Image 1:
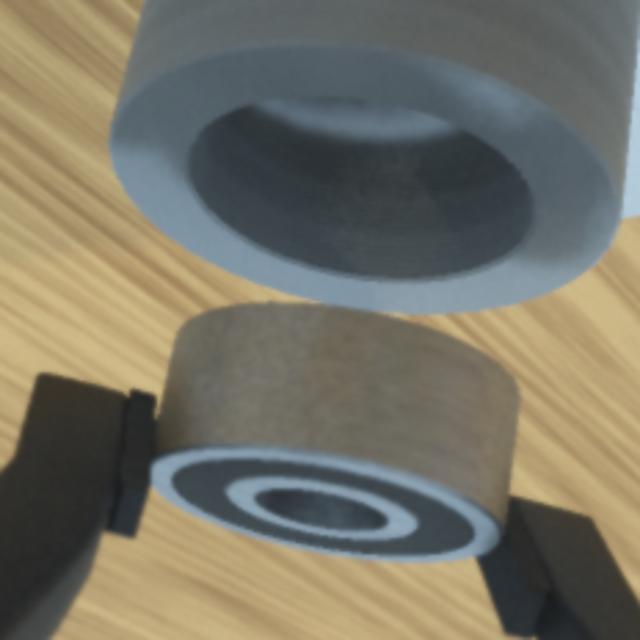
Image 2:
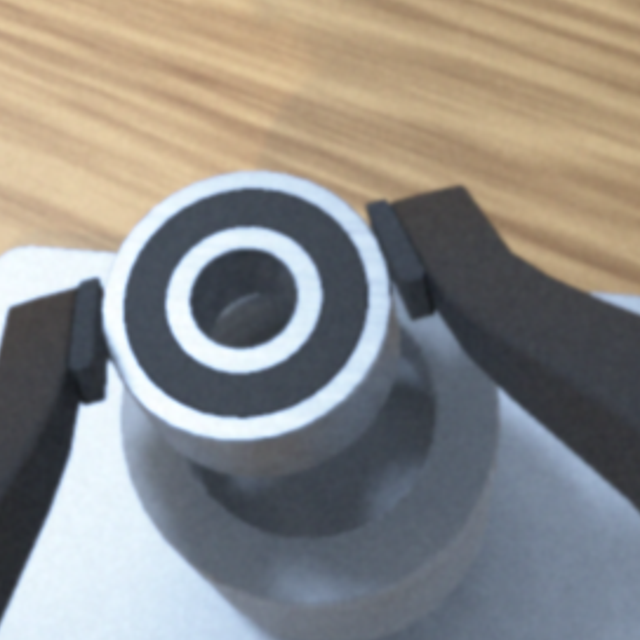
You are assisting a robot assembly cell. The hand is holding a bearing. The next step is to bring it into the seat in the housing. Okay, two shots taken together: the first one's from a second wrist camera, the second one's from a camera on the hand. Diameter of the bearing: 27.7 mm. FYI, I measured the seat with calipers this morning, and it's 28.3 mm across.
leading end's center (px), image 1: (344, 374)
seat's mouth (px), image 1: (357, 198)
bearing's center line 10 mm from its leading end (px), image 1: (323, 495)
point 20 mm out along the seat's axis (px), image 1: (315, 425)
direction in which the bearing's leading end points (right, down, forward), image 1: [0.19, -0.90, 0.38]
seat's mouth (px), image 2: (303, 405)
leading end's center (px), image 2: (261, 341)
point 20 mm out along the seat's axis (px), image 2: (283, 345)
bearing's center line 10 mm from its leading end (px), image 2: (245, 302)
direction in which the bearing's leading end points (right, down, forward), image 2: [0.22, 0.52, 0.83]
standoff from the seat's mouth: 14.0 mm
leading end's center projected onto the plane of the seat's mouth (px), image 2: (277, 382)
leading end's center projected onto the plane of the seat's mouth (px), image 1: (371, 223)
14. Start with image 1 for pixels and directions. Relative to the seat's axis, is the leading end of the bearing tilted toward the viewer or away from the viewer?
toward
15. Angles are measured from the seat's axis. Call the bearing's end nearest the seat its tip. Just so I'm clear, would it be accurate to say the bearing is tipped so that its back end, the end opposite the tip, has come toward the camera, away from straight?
No
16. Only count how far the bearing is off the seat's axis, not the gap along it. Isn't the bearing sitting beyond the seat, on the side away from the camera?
Yes
